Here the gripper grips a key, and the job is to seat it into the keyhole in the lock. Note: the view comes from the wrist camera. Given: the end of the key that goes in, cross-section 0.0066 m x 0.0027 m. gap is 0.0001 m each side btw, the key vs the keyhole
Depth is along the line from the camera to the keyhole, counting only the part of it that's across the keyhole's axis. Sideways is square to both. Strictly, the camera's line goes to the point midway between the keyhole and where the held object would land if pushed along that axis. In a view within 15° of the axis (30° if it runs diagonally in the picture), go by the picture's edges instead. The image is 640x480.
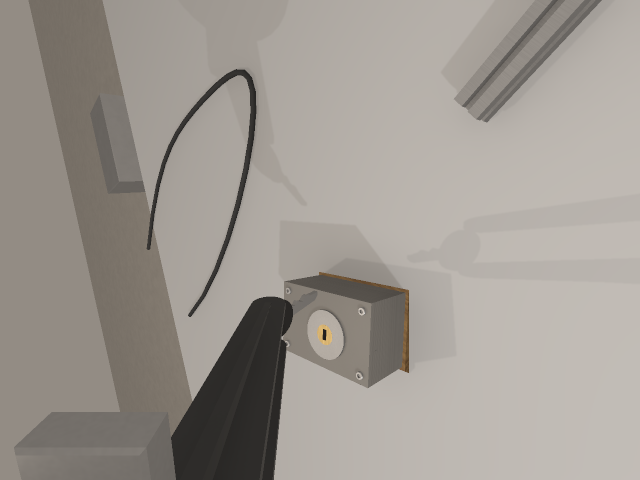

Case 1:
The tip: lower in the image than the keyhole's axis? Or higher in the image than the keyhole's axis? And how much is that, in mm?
25.3 mm higher
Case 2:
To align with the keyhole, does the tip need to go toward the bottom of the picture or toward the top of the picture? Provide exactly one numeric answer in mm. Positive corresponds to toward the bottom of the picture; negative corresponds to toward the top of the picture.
25.3
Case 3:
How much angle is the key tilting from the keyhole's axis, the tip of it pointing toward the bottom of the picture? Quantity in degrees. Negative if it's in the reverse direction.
-15
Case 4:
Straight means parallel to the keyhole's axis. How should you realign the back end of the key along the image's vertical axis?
Tilt it up
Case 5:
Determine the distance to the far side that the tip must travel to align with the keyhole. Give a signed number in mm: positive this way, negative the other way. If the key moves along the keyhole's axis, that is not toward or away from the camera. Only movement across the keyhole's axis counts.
11.6
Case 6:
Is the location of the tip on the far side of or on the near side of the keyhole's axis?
near side
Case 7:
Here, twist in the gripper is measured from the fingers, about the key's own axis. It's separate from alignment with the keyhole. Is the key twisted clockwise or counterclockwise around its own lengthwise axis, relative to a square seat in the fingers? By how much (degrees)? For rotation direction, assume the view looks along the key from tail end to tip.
Hard to tell from this view: somewhere between 24° clockwise and 8° counterclockwise. I'd look again from closer, or from another side.
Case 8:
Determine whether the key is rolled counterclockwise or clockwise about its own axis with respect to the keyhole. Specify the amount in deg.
Can't tell exactly from this view: somewhere between 18° clockwise and 14° counterclockwise. I'd look again from closer, or from another side.
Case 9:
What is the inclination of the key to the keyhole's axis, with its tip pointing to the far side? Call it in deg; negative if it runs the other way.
0
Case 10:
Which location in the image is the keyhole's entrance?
x=324, y=334
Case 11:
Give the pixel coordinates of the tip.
x=315, y=292
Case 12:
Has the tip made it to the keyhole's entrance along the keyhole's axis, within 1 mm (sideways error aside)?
no
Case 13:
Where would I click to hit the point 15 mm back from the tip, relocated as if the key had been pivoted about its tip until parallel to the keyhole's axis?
x=296, y=296
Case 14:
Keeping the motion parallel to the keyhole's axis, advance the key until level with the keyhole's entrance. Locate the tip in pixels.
x=325, y=290
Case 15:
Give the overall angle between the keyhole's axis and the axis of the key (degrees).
15
